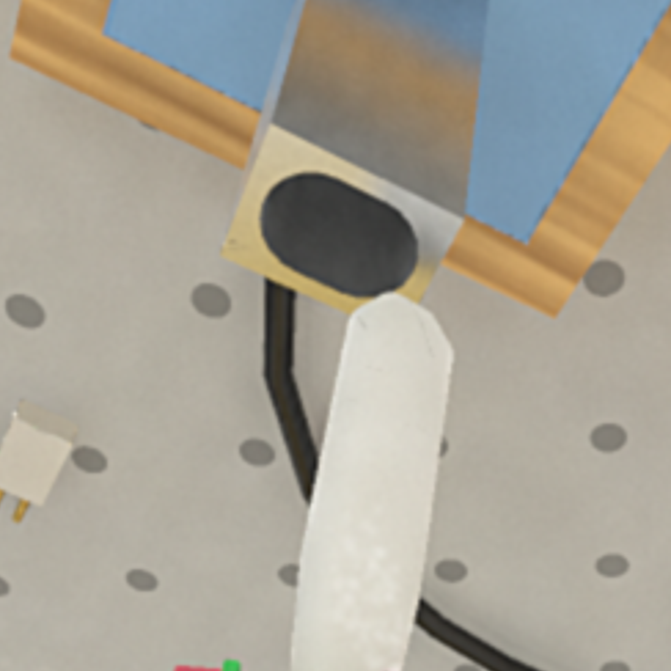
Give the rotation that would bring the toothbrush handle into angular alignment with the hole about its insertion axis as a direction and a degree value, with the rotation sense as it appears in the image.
anticlockwise 7 deg
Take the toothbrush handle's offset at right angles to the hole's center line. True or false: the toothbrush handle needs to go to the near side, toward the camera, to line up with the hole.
True
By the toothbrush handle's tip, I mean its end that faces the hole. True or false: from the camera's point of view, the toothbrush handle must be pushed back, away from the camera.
False
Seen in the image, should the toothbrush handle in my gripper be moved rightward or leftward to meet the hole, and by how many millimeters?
Leftward, 8 mm
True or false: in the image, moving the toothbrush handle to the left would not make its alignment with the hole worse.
True
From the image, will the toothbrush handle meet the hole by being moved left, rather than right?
Yes
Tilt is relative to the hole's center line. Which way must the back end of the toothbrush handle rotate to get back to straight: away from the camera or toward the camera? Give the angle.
Toward the camera, 4°
